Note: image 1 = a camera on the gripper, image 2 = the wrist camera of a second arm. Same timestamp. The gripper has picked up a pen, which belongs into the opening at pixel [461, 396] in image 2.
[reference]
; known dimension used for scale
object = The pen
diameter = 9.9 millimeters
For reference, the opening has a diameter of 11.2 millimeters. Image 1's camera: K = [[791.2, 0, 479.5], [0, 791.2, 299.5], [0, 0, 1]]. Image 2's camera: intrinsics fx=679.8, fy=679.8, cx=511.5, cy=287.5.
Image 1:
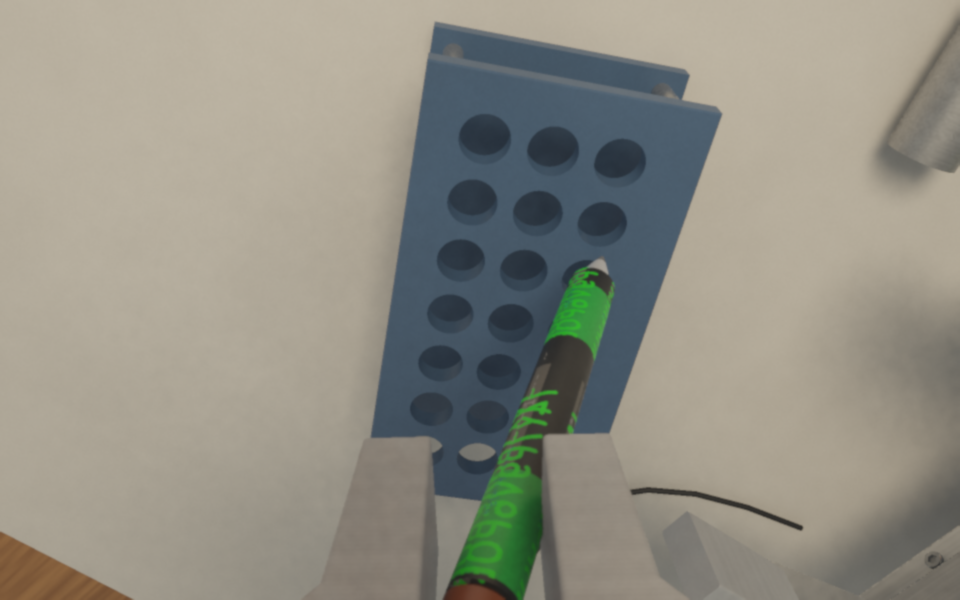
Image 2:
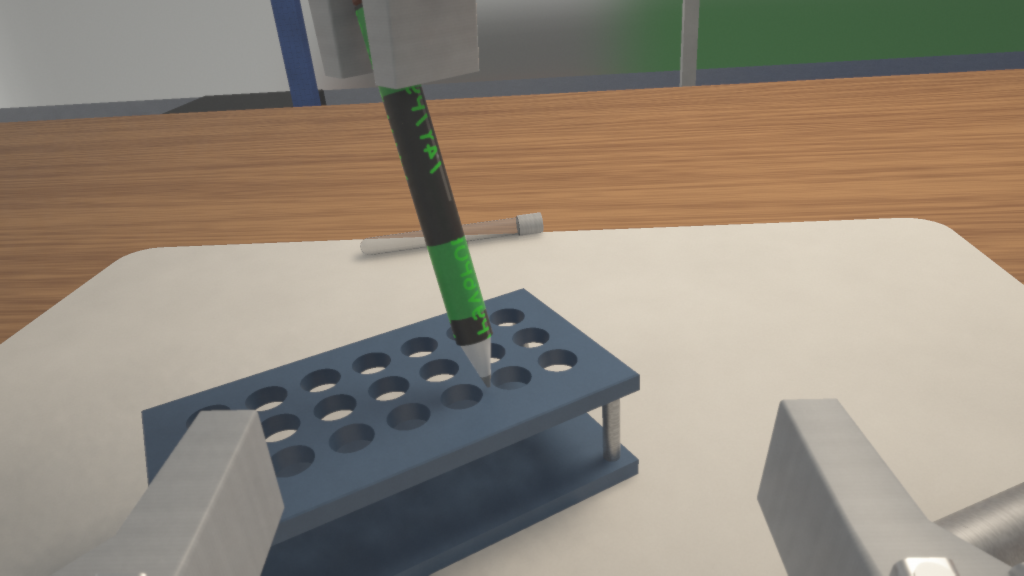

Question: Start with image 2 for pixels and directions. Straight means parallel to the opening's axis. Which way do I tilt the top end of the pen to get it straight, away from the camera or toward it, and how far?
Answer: Toward the camera, 14 degrees
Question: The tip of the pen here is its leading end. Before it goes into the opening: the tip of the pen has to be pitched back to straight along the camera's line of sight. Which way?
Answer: Away from the lens
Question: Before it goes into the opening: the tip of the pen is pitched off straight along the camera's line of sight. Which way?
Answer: Toward the lens
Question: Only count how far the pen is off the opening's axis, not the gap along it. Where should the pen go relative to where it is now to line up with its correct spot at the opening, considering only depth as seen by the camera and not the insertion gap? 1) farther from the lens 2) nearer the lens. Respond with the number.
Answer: 2
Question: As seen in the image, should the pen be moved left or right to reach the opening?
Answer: Left
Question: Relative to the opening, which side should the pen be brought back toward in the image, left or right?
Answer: Left
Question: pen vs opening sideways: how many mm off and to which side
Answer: 7.4 mm, right
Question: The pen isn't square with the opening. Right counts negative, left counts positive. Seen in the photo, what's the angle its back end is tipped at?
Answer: 9°
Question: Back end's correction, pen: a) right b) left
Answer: a
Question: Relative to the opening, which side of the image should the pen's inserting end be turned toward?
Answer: Left
